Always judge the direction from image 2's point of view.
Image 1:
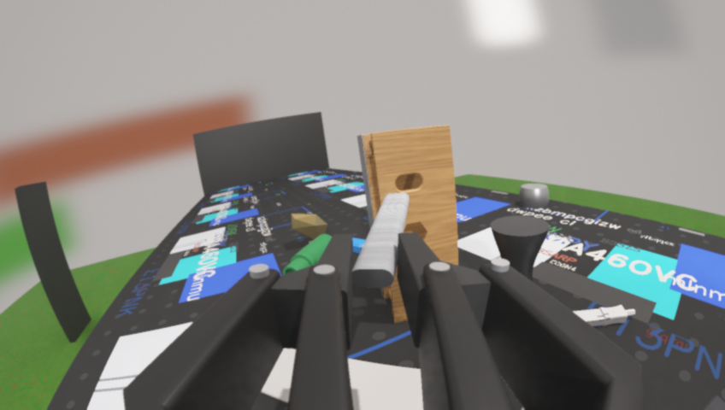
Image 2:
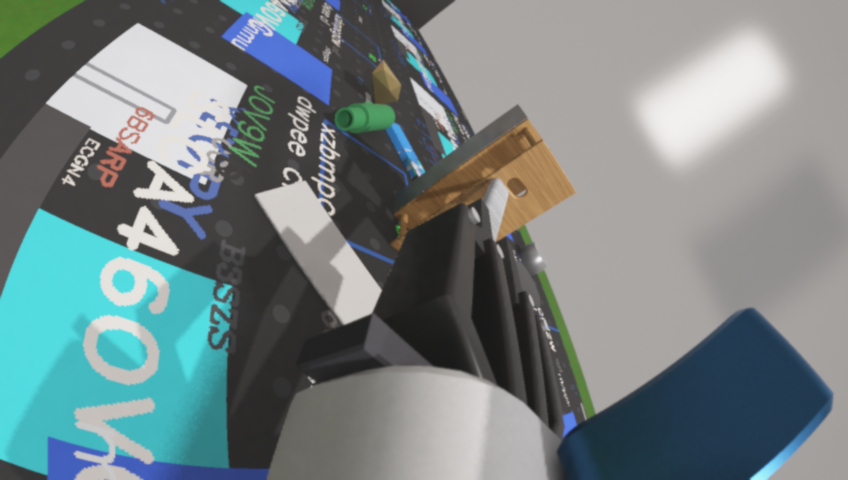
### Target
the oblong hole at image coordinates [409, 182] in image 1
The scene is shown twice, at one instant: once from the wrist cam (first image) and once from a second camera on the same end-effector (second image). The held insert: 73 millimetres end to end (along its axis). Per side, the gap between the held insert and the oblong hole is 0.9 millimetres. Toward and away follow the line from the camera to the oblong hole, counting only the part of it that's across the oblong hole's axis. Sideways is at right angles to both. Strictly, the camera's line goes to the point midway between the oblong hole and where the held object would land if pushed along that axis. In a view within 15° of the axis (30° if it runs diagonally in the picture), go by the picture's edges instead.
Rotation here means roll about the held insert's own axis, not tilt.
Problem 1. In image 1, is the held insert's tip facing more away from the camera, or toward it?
away

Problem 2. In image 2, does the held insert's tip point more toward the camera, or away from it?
away

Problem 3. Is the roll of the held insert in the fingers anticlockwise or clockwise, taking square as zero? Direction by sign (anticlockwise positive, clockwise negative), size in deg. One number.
7.1
